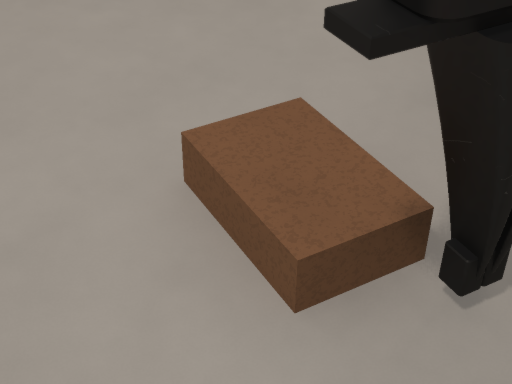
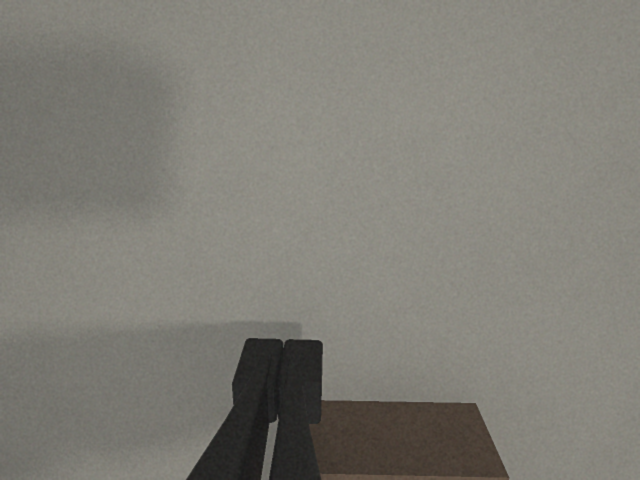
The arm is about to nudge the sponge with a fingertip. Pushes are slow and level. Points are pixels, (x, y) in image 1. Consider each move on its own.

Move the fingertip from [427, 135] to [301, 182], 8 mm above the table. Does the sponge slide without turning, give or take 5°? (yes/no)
no

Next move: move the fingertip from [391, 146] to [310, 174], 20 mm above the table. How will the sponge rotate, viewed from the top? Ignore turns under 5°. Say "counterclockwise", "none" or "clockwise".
none

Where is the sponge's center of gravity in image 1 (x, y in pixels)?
[298, 193]

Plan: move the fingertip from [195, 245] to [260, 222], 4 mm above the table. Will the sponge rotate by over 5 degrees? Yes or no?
No

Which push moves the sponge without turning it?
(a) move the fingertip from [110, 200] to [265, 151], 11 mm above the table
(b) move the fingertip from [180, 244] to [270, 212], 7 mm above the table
(b)

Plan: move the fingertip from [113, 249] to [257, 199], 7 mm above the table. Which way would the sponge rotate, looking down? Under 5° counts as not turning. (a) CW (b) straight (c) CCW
a

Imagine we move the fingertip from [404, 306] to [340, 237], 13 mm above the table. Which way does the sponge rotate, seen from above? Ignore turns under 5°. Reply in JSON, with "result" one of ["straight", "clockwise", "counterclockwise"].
{"result": "straight"}

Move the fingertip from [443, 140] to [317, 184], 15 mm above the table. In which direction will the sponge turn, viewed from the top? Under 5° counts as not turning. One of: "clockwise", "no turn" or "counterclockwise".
no turn

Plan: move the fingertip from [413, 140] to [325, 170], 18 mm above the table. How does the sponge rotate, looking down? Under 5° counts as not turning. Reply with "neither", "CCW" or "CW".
neither

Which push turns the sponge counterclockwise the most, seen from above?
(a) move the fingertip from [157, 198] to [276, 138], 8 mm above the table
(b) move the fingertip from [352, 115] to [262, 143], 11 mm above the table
(b)
